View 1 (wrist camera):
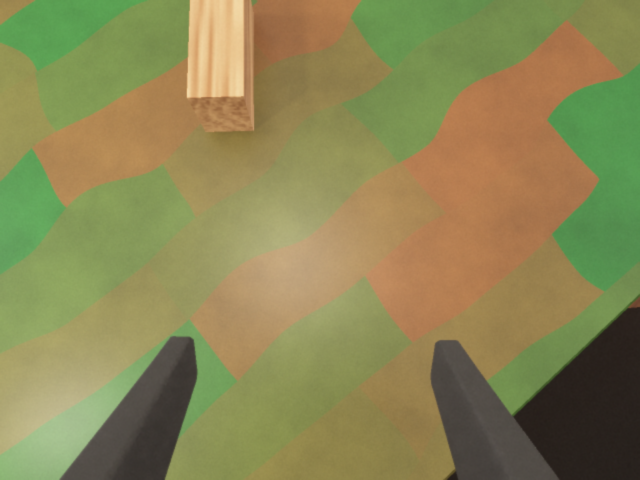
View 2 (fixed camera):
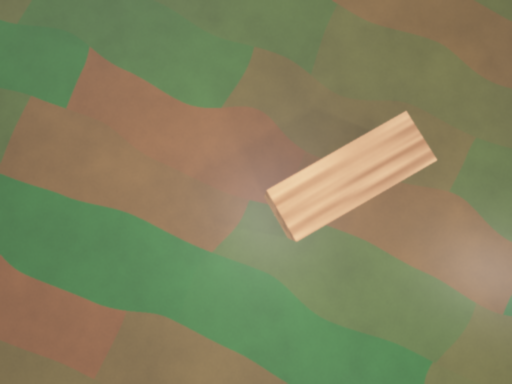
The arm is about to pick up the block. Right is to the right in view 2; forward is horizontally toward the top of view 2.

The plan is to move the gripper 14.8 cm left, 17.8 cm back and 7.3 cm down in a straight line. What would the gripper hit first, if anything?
Nothing
